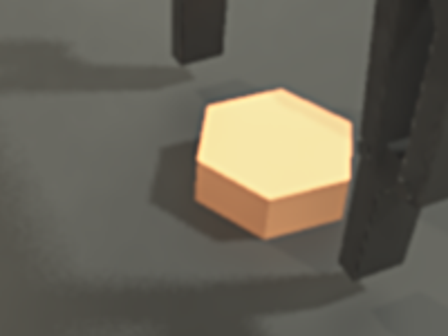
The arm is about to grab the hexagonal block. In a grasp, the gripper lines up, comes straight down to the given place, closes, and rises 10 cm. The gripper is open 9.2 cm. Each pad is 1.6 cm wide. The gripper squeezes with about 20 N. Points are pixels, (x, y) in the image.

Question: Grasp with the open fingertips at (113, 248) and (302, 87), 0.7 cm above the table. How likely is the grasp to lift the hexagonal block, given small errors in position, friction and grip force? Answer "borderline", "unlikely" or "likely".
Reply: borderline
